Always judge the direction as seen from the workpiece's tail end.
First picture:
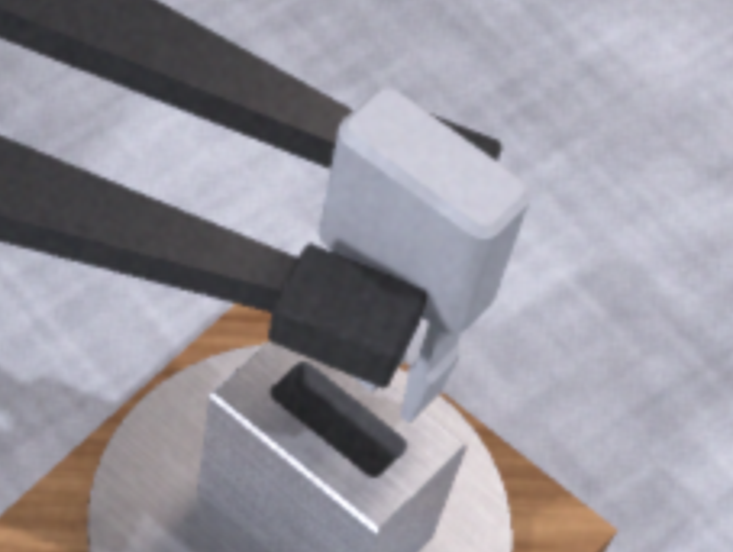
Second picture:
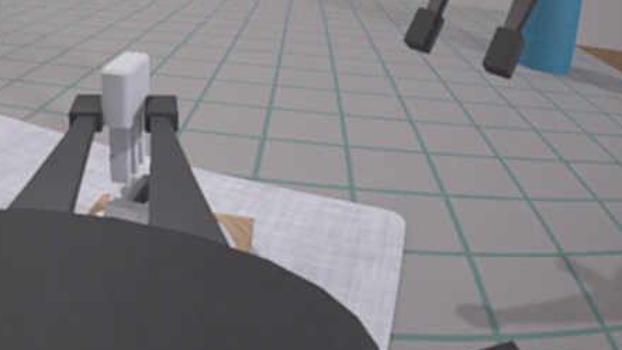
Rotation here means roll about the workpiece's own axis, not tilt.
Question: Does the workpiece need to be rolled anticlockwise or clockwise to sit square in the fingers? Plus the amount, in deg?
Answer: anticlockwise, 16°
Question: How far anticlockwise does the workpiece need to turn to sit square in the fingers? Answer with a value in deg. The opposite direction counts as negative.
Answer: +16
